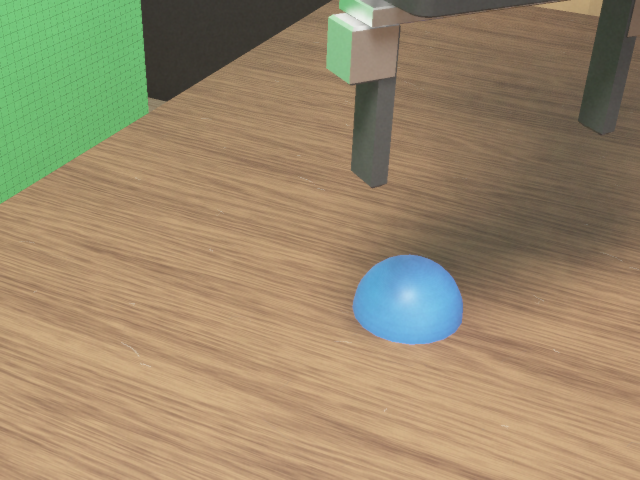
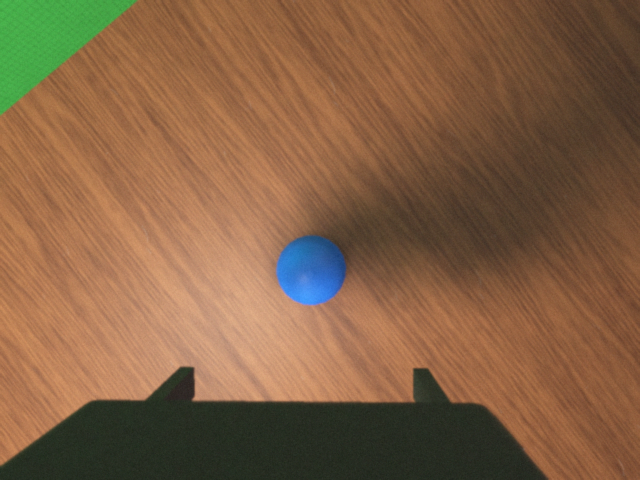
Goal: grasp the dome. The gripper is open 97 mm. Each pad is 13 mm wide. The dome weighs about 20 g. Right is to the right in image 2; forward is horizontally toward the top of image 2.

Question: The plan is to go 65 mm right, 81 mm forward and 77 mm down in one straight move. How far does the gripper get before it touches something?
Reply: All the way
